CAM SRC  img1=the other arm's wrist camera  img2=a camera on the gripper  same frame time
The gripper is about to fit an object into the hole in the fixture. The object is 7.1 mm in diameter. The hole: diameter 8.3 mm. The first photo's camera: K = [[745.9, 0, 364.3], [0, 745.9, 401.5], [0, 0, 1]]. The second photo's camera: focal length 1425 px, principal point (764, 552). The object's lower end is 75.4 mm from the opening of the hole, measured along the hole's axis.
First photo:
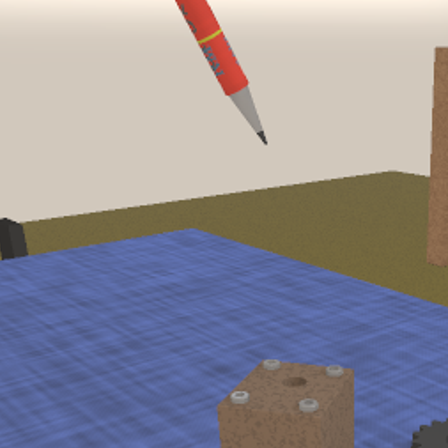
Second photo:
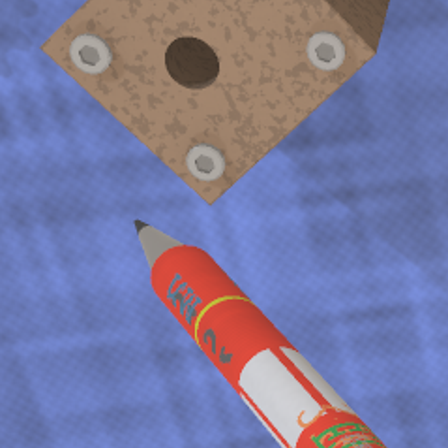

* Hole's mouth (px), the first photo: (294, 381)
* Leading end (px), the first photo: (266, 144)
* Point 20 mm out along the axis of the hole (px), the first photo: (292, 324)
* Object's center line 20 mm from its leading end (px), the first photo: (230, 76)
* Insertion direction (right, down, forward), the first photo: [0.00, 0.90, 0.43]
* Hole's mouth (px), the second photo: (192, 63)
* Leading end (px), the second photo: (137, 222)
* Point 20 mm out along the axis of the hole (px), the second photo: (169, 96)
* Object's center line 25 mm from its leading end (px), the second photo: (210, 306)
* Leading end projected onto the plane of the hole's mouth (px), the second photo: (231, 61)
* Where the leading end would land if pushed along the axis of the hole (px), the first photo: (278, 386)
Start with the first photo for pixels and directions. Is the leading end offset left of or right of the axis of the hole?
Left
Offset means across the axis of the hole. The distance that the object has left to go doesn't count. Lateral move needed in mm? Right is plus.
5.2 mm
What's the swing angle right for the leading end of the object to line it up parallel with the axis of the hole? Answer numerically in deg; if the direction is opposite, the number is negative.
-25
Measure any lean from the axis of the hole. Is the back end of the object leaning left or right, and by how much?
Left, 25°
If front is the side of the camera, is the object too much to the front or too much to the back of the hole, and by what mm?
Too much to the front, 3.2 mm.
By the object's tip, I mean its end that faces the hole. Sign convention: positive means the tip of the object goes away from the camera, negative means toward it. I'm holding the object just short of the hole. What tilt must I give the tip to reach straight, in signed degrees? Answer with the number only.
-11
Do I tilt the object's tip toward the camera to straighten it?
Yes.
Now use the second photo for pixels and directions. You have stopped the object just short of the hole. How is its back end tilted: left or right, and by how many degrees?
Right, 27°
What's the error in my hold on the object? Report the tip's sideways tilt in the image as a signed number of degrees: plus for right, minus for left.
-27°
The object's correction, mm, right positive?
-6.1 mm
